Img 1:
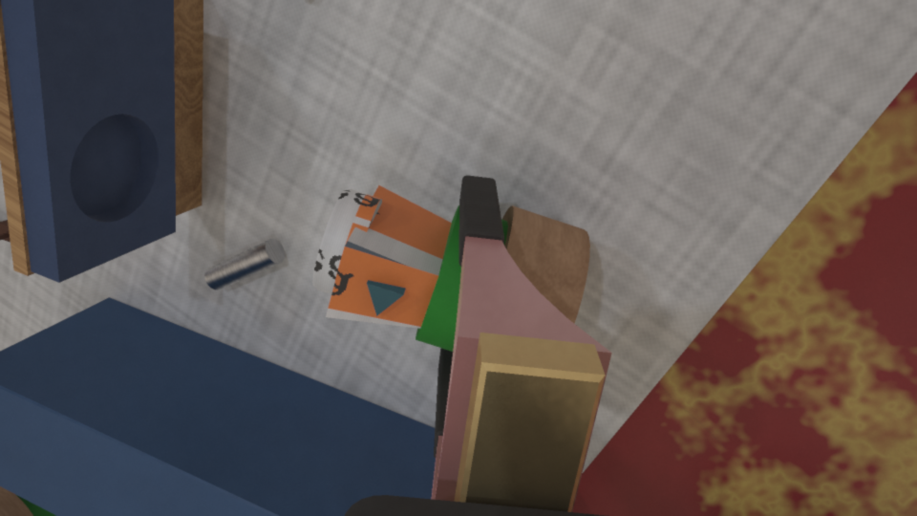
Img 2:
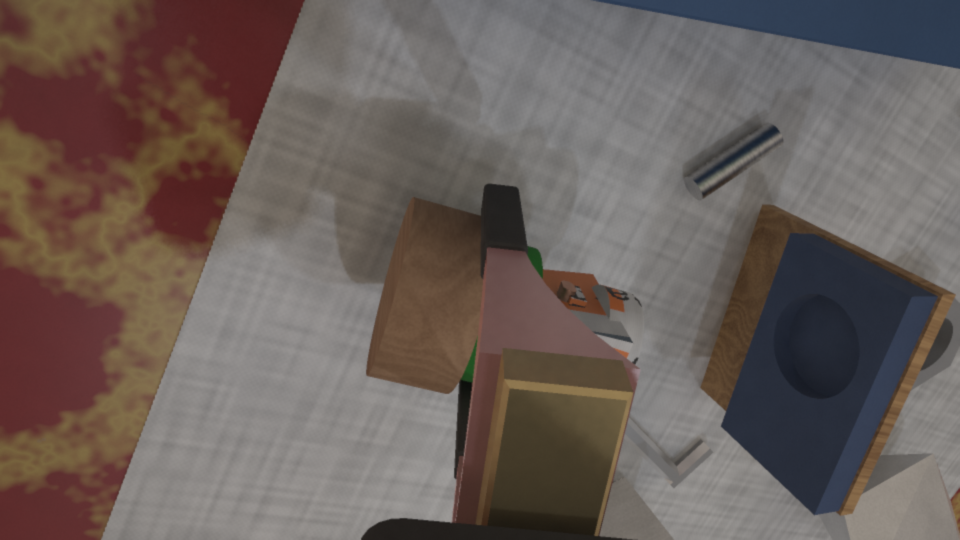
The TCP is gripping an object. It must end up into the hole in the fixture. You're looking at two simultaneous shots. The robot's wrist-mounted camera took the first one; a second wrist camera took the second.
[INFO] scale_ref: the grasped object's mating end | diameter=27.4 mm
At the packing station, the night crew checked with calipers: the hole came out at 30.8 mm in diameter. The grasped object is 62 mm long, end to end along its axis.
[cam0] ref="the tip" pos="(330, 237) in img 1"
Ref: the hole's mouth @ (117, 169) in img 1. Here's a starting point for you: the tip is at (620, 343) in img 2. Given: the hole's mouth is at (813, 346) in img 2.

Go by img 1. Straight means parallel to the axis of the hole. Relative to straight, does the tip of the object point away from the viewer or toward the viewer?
toward
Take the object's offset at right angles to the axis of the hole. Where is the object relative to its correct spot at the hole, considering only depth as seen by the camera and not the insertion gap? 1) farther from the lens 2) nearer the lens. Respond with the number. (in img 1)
1
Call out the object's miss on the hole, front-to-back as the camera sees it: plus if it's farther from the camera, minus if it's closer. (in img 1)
+4 mm
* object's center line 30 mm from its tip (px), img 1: (440, 273)
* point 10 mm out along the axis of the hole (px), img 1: (146, 178)
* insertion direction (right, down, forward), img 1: [-0.92, -0.30, 0.26]
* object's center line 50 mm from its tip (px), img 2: (437, 297)
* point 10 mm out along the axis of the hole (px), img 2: (788, 347)
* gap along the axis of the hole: 66 mm
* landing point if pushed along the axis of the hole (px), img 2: (806, 336)
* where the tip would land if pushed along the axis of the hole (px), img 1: (127, 170)
